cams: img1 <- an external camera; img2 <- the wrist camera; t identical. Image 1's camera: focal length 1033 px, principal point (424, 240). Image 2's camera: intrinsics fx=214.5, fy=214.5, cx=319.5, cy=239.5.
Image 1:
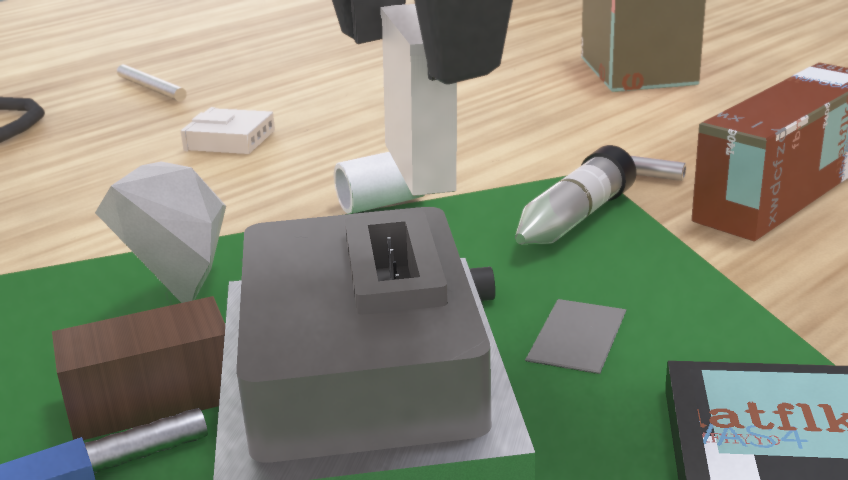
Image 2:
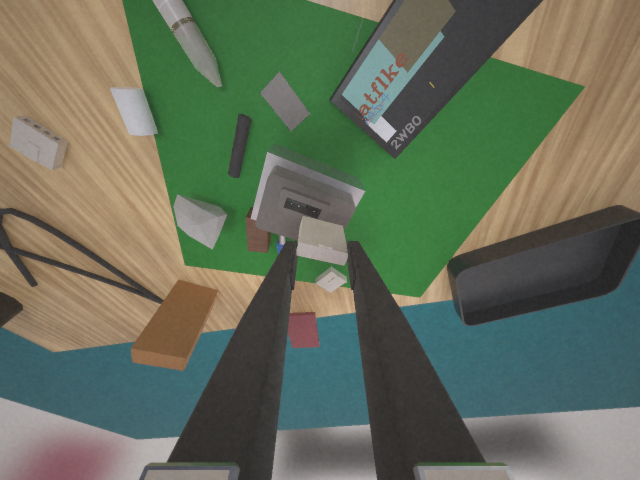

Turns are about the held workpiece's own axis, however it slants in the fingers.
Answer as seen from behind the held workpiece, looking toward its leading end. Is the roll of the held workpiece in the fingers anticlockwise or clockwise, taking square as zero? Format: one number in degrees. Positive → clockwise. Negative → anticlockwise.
17
